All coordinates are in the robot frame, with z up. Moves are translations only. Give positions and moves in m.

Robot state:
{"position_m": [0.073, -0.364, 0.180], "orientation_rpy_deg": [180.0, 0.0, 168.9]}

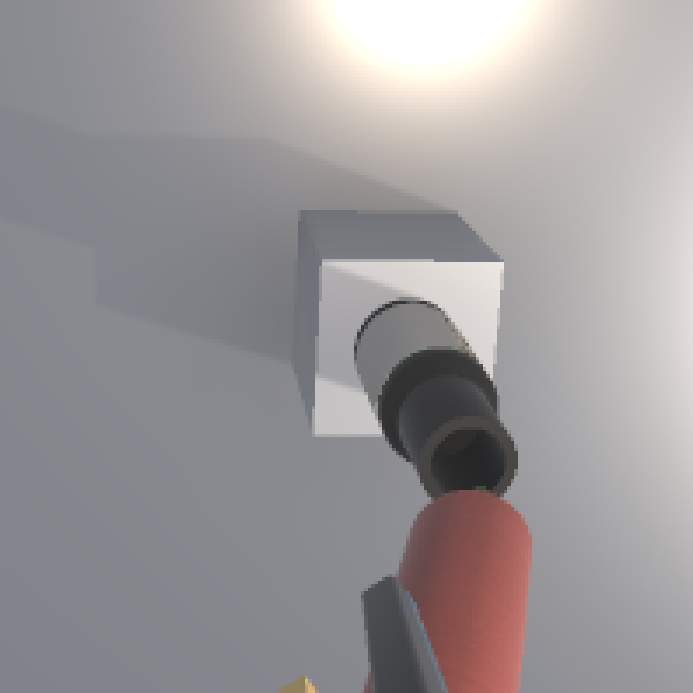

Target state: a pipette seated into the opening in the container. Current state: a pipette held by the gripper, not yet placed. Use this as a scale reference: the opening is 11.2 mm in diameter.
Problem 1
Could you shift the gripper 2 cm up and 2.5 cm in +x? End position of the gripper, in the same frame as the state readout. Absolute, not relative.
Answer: [0.098, -0.364, 0.200]
